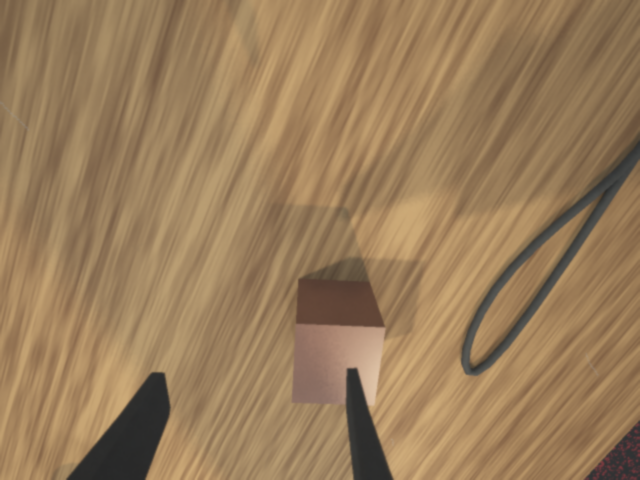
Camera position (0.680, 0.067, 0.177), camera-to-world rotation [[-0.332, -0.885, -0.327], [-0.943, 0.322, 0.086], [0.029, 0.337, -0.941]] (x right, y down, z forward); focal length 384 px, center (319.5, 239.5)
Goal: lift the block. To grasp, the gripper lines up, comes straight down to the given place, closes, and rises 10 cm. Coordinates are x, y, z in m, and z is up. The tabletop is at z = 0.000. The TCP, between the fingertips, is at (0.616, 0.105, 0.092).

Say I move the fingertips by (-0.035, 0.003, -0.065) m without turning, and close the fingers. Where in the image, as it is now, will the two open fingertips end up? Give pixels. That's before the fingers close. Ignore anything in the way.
(247, 350) and (351, 347)

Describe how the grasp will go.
A finger hits the block on the way in.

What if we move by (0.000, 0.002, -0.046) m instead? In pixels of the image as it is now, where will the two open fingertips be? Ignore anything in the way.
(205, 306) and (330, 304)

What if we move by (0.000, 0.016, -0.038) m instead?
(162, 330) and (294, 327)

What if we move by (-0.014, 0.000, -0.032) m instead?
(216, 356) and (349, 353)

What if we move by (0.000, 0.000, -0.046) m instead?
(209, 305) and (334, 302)

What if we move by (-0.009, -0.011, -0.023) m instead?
(234, 351) and (378, 348)

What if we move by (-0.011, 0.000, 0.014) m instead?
(169, 467) and (365, 461)

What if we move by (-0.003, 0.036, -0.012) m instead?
(81, 403) and (237, 399)
